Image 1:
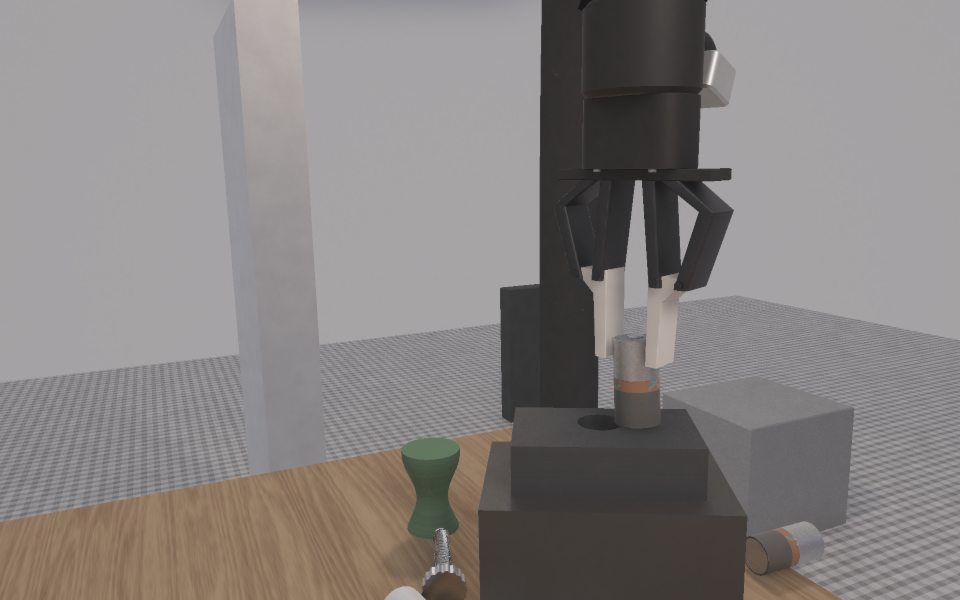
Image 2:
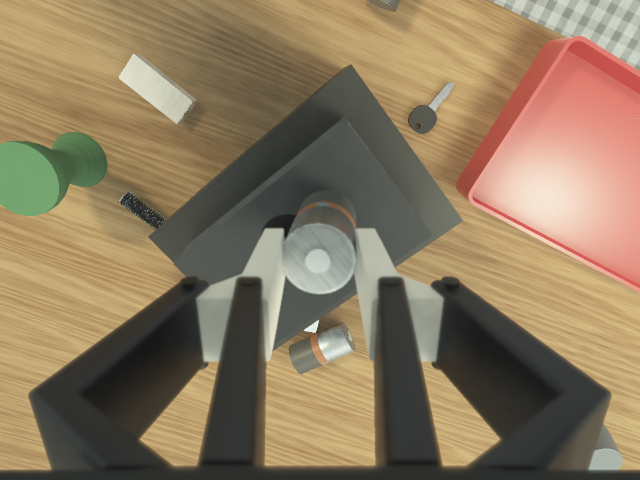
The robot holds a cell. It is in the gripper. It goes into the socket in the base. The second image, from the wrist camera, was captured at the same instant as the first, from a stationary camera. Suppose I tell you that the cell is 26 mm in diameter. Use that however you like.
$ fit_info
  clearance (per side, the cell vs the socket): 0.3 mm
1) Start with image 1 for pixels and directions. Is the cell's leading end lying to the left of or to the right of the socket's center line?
Right

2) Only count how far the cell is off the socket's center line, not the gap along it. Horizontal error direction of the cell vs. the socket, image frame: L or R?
R

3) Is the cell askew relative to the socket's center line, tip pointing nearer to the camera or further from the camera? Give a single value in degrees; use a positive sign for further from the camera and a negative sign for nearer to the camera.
-3

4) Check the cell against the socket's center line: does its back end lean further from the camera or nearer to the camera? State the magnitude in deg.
3° further

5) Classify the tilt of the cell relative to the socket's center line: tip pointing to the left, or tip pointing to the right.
Right
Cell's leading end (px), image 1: [637, 422]
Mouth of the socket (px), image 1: [600, 422]
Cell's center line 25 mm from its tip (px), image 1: [636, 380]
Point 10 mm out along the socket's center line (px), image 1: [600, 405]
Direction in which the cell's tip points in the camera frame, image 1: [0.05, 0.99, 0.12]
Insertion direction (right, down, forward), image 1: [0.02, 0.98, 0.18]
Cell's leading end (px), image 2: [326, 217]
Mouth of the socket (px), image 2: [288, 241]
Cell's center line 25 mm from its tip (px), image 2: [323, 236]
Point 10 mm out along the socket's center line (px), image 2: [286, 249]
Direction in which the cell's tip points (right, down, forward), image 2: [0.07, -0.34, 0.94]
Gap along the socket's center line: 1 mm
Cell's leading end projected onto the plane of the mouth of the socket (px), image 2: [326, 217]
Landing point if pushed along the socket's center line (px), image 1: [637, 423]

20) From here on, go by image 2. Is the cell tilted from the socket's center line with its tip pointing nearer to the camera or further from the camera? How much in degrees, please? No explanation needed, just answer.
1° further

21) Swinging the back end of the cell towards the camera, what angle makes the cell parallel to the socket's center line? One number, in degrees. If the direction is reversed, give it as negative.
-1
